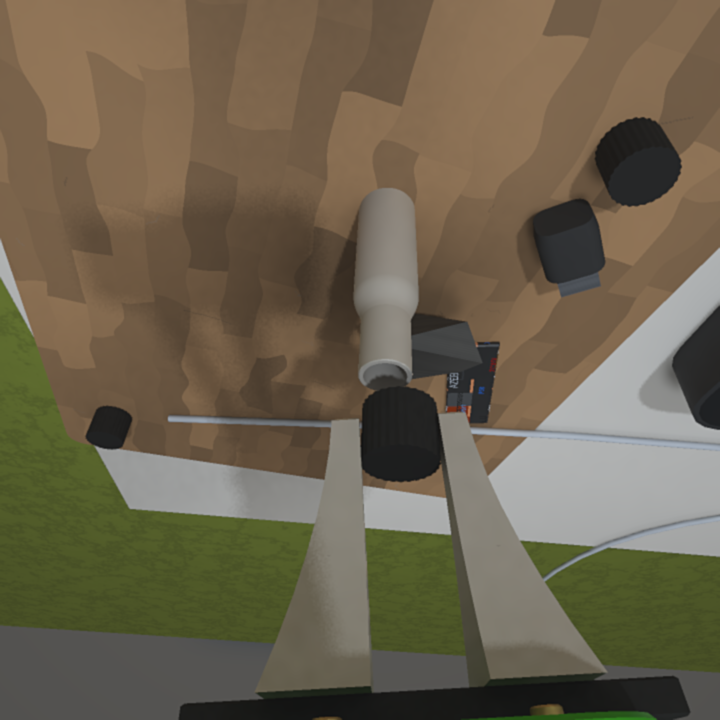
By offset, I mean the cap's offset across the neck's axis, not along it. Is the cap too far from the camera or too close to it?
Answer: Too far from the camera, by 4.4 mm.

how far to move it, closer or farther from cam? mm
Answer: closer, 4.4 mm

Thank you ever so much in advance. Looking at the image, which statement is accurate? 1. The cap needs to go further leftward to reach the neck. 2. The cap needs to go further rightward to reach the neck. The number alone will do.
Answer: 1

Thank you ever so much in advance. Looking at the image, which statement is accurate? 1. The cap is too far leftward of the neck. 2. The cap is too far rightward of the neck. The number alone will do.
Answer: 2

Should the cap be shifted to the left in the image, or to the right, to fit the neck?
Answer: It should be shifted to the left.
